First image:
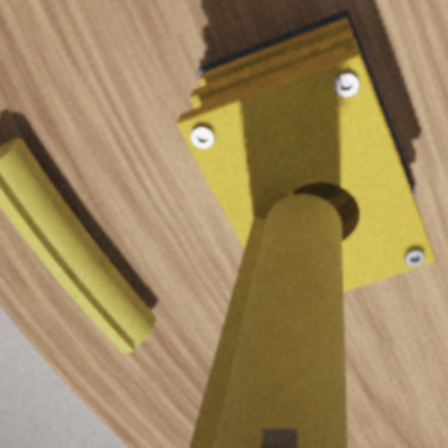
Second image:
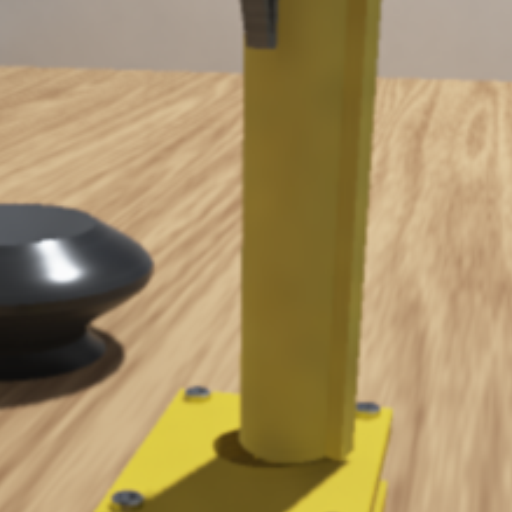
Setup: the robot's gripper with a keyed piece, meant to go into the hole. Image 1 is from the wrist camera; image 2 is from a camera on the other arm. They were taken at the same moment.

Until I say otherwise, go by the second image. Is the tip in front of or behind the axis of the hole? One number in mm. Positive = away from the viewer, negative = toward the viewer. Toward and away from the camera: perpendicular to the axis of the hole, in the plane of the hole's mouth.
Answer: -0.3
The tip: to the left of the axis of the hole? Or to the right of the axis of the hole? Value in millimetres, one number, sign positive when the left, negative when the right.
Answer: -5.2
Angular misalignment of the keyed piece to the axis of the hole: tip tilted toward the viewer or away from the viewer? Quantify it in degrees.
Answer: 7 degrees away
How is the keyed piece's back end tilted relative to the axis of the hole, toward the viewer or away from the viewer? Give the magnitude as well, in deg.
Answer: 7 degrees toward
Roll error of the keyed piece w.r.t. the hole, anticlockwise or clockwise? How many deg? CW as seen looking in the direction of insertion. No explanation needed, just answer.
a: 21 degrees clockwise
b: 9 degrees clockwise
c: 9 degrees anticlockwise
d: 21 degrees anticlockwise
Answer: a
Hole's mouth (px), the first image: (320, 216)
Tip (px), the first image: (303, 225)
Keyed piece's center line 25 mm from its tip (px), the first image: (298, 276)
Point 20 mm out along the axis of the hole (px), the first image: (322, 261)
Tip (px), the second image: (288, 442)
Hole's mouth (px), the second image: (264, 446)
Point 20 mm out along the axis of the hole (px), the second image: (267, 357)
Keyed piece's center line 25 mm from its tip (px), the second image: (292, 334)
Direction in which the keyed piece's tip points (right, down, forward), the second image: [0.02, 0.88, 0.48]
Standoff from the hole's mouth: 1.2 mm
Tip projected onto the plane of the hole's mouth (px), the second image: (288, 448)
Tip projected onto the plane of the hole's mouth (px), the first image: (303, 223)
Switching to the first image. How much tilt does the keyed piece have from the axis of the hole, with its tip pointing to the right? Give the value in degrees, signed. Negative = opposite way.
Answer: 3
